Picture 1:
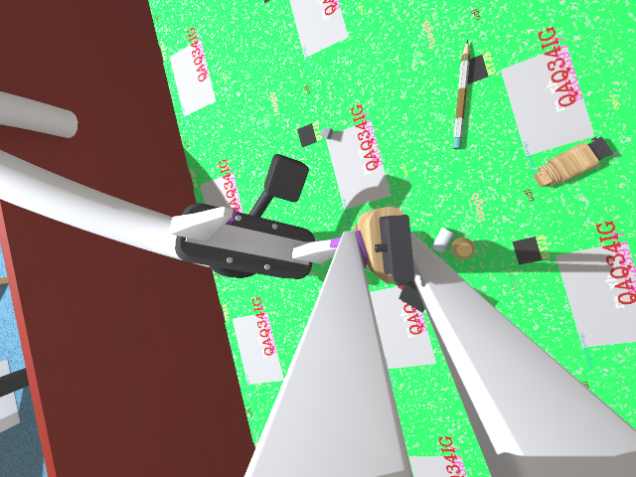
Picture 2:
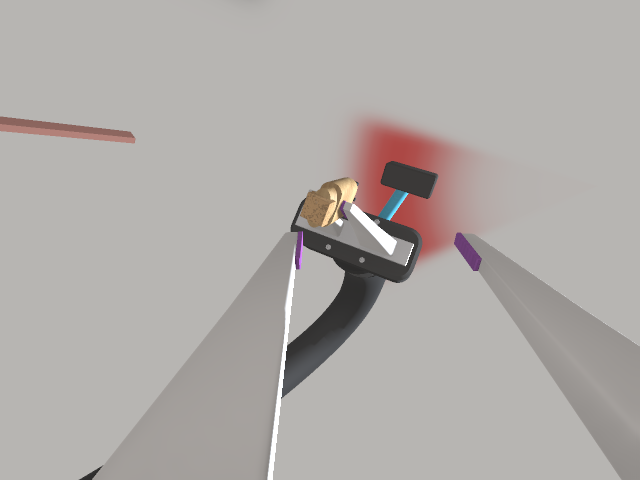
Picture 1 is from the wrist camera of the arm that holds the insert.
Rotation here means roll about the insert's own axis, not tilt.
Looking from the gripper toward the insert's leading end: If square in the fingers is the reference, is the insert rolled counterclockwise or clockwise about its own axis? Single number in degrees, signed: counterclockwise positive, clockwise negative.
6.5
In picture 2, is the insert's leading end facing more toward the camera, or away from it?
Toward
